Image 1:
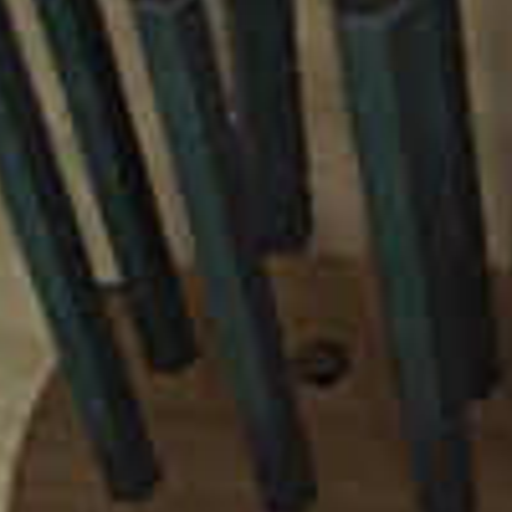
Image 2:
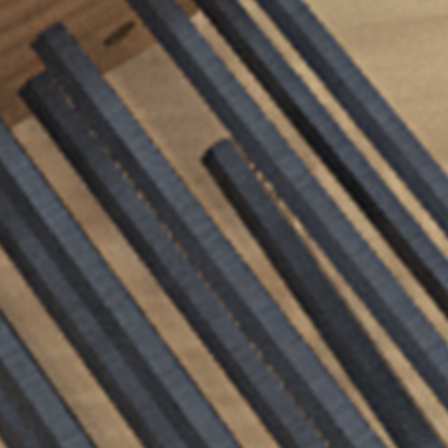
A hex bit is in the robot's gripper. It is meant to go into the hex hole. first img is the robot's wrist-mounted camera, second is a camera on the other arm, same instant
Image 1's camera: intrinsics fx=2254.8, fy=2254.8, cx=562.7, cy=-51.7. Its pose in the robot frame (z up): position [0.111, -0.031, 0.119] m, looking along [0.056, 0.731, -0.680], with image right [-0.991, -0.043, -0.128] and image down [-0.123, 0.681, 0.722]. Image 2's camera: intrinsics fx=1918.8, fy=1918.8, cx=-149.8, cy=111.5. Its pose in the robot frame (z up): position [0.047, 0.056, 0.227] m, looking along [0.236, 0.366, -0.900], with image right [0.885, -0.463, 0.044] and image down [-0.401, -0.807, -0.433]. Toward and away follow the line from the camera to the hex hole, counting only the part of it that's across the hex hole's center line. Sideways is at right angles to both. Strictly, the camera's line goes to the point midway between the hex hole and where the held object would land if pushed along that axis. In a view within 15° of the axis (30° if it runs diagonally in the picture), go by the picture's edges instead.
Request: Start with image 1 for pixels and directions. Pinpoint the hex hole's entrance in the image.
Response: [320, 363]

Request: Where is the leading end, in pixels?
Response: [282, 230]

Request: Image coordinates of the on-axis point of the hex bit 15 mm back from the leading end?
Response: [270, 123]

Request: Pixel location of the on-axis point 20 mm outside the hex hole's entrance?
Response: [290, 225]

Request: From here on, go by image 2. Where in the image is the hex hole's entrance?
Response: [119, 33]

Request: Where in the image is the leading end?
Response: [216, 148]

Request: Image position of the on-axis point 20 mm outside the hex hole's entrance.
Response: [215, 156]

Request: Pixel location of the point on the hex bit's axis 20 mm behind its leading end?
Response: [307, 281]

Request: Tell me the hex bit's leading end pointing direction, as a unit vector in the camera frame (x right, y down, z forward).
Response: [-0.46, -0.78, 0.42]

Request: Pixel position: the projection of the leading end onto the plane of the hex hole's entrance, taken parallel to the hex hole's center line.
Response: [124, 30]

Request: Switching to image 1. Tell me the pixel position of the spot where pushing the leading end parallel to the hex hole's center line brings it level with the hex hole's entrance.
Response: [311, 363]

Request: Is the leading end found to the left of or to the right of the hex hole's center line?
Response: left

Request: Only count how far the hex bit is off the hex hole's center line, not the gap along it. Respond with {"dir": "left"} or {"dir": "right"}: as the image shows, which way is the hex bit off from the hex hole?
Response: {"dir": "left"}

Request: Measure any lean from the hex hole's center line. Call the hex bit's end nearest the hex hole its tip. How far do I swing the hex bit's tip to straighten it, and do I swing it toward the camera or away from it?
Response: 5°, toward the camera

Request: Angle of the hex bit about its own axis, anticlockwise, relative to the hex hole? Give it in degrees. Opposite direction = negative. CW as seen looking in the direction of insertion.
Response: 5

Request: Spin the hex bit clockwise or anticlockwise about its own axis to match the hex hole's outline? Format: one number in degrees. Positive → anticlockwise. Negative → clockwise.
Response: -5

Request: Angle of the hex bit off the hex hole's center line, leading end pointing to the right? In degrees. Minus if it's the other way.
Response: -3

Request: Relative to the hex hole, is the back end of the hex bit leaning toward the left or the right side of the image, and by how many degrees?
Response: Toward the right side, 3 degrees

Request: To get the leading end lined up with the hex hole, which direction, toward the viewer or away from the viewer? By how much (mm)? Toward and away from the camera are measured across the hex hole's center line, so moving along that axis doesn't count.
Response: 0.3 mm toward
